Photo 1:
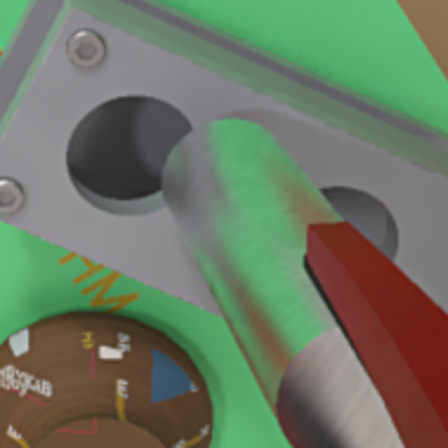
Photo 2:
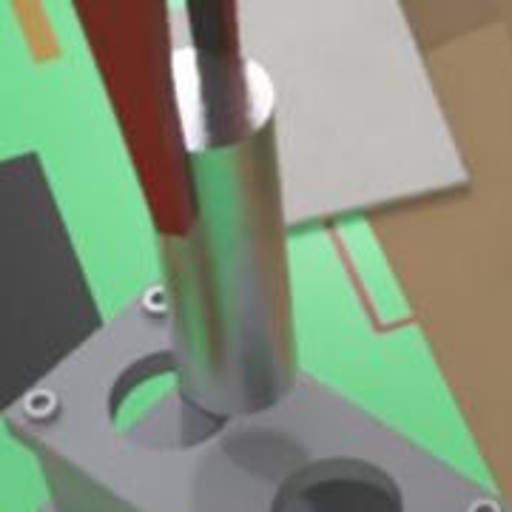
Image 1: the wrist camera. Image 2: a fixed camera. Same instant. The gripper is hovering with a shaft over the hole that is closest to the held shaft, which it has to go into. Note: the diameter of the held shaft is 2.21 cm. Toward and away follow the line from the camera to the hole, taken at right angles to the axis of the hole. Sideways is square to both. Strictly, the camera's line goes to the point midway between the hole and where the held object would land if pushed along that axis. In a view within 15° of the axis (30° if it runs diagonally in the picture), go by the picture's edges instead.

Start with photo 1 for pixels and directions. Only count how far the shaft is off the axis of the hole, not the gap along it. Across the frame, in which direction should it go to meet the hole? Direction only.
left
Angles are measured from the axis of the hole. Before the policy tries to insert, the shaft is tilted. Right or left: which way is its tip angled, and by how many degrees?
Left, 3 degrees
